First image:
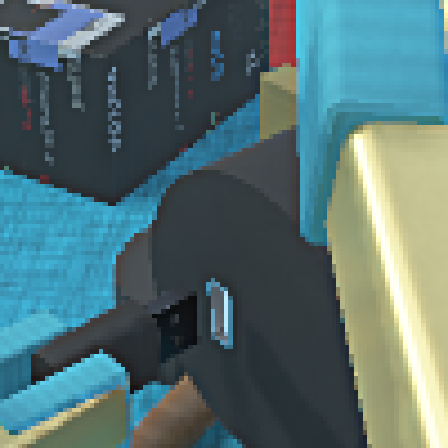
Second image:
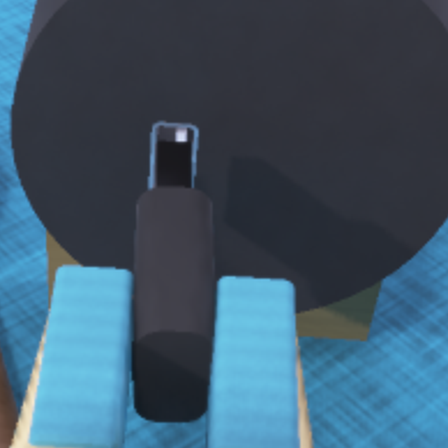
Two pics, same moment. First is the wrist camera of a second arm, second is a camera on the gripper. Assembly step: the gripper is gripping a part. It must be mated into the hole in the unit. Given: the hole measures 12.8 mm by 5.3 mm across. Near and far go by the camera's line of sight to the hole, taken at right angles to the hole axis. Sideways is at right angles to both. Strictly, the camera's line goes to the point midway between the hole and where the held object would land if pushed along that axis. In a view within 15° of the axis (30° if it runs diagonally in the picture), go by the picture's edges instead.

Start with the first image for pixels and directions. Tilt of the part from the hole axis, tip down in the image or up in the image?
Up
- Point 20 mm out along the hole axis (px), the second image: [165, 260]
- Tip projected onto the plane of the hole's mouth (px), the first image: [220, 298]
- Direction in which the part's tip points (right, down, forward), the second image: [-0.01, -0.75, 0.66]
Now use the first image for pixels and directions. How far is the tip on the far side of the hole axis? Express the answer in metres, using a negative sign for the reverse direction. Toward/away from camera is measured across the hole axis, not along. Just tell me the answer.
-0.0026
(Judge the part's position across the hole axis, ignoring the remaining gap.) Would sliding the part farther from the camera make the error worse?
No
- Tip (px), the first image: [190, 313]
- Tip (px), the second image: [172, 177]
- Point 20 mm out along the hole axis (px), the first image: [141, 353]
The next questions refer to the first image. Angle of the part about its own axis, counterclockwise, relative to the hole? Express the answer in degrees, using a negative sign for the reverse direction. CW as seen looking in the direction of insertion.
0.7
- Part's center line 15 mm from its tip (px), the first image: [132, 345]
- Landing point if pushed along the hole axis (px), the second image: [175, 142]
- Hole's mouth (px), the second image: [172, 164]
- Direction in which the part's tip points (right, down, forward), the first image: [0.75, -0.30, 0.59]
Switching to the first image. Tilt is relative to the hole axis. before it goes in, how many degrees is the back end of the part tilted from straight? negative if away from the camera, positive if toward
+1.8°
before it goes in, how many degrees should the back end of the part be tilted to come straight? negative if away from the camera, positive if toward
-1.8°
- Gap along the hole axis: 0.0077 m
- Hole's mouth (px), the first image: [220, 313]
